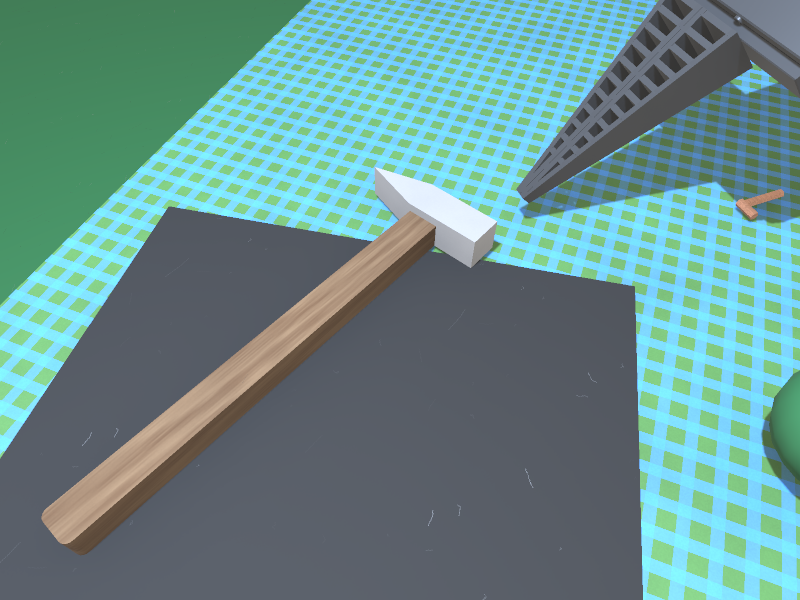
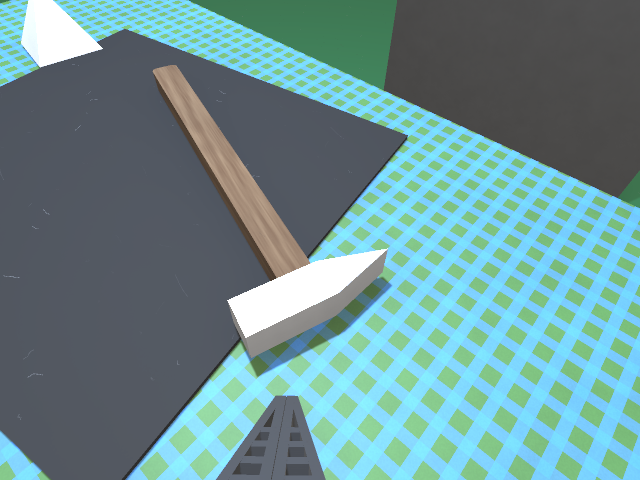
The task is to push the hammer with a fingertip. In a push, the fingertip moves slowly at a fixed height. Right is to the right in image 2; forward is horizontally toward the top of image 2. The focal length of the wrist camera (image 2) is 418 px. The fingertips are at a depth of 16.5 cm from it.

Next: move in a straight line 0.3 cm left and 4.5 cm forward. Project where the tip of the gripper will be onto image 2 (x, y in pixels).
(285, 305)

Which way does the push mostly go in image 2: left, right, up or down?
up

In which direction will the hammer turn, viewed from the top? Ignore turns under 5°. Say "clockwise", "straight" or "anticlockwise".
straight

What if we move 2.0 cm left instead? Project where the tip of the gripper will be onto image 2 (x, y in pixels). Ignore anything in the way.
(234, 403)
